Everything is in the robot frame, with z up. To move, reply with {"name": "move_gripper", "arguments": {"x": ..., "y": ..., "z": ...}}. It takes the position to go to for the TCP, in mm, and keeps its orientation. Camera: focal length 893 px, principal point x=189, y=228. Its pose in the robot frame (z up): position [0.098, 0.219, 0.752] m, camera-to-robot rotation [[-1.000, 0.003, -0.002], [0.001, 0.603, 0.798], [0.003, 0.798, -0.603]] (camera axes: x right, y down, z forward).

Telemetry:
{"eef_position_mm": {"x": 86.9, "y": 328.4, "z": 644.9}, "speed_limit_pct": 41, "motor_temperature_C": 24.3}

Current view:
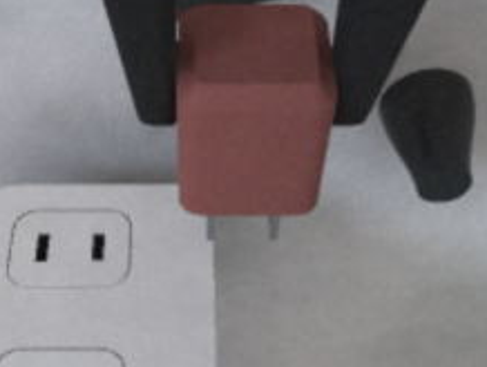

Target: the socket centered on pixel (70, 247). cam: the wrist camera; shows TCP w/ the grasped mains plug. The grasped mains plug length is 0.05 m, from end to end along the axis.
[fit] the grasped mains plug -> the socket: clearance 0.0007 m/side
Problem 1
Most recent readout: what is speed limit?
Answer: 41%

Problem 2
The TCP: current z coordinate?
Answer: 644.9 mm
